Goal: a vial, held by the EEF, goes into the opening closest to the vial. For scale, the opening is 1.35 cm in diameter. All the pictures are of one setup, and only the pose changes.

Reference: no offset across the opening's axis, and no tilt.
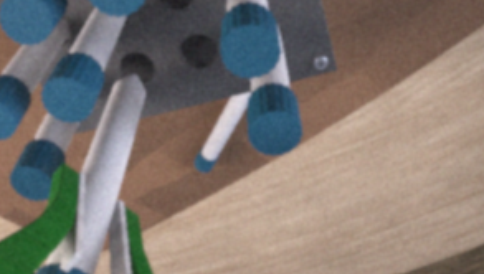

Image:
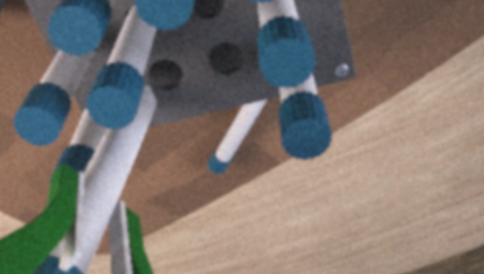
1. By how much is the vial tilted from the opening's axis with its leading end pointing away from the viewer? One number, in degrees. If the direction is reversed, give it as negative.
3

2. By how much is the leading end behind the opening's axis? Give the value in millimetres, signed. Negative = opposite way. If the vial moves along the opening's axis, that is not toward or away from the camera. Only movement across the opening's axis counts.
-0.8

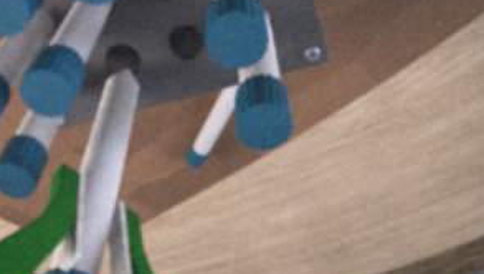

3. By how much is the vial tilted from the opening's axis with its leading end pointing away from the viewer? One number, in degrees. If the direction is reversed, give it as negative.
-1

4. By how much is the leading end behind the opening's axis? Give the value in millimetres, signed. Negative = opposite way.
2.6
